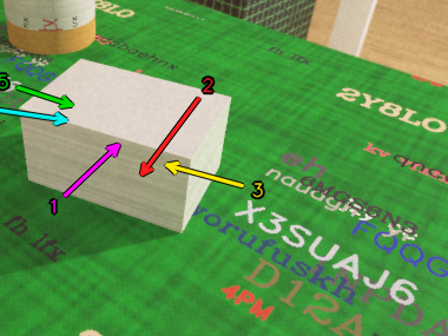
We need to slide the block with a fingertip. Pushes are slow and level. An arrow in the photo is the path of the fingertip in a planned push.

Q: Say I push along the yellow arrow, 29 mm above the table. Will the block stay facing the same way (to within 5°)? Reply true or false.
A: false
